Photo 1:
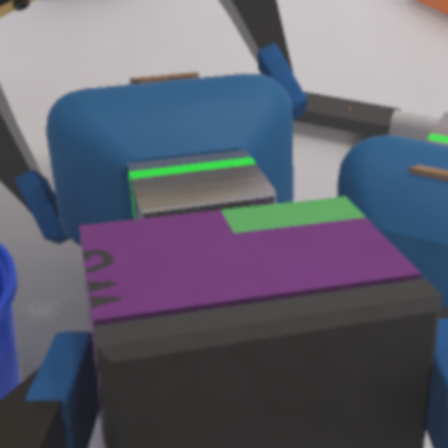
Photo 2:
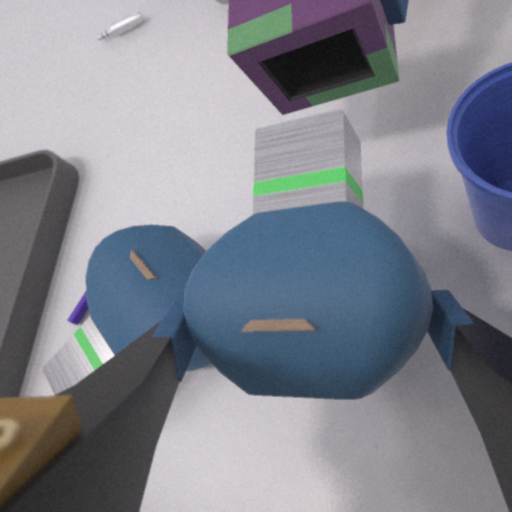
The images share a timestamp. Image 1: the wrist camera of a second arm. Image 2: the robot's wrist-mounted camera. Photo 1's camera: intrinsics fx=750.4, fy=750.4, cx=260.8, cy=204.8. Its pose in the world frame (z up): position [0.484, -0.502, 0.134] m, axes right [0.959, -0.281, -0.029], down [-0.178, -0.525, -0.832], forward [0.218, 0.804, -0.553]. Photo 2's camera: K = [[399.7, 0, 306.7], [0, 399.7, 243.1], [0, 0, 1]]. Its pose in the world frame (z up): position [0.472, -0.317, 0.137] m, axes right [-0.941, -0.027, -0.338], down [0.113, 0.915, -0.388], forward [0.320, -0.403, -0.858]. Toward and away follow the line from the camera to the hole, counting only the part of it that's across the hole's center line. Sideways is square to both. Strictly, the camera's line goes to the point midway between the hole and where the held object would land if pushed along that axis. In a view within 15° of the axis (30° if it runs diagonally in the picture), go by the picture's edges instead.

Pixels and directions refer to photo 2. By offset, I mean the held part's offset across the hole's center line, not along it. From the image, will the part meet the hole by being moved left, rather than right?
No
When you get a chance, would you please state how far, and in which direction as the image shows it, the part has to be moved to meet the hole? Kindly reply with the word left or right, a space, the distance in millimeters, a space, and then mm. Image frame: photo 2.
right 3 mm
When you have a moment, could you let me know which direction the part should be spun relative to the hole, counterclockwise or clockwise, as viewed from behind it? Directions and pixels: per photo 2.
Counterclockwise
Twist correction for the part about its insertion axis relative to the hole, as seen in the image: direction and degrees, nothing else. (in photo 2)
counterclockwise 2°
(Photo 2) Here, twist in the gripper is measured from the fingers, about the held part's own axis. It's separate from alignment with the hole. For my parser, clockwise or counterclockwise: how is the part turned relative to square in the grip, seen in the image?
counterclockwise
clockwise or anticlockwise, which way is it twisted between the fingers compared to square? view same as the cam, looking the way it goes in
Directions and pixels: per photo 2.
anticlockwise
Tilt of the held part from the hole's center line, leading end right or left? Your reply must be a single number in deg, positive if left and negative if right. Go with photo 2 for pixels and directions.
-1
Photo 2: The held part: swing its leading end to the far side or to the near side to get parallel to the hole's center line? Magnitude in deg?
far side, 1 degree
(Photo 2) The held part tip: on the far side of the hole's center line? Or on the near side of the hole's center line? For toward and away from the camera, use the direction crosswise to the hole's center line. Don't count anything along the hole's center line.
far side
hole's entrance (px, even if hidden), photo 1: (219, 302)
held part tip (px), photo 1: (212, 244)
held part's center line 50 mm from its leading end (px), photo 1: (174, 157)
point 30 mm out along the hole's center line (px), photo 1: (185, 225)
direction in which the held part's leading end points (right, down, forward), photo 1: [0.25, 0.38, -0.89]
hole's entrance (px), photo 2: (318, 69)
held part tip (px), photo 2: (309, 132)
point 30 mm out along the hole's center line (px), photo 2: (321, 162)
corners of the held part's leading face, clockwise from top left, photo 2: (258, 126), (341, 107), (357, 137), (283, 152)
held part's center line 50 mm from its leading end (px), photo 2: (310, 310)
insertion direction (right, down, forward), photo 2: [-0.03, -0.96, 0.26]
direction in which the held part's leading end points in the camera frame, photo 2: [-0.01, -0.97, 0.24]
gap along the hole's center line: 20 mm
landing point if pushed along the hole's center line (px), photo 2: (307, 72)
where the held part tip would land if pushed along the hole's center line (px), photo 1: (239, 298)
